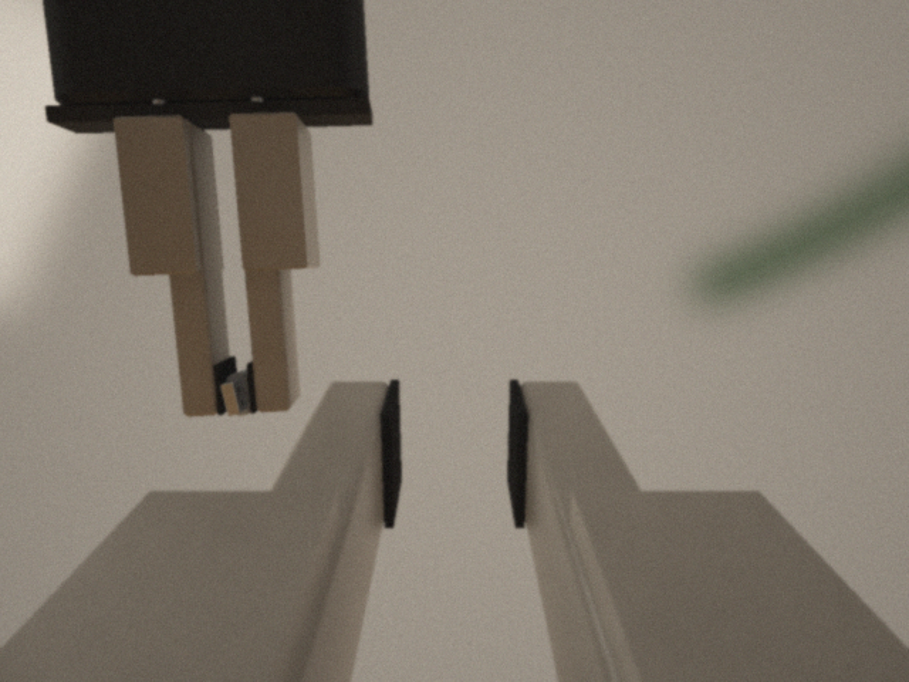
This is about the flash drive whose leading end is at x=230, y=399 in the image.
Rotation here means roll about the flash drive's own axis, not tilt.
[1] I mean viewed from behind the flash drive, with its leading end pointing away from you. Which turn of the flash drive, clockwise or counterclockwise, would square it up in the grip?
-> counterclockwise
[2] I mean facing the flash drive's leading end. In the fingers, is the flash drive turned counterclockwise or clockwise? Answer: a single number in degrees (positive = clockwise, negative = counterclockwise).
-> -9.7
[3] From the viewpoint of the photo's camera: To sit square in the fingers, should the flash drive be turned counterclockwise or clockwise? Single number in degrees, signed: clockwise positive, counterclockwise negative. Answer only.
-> 9.7
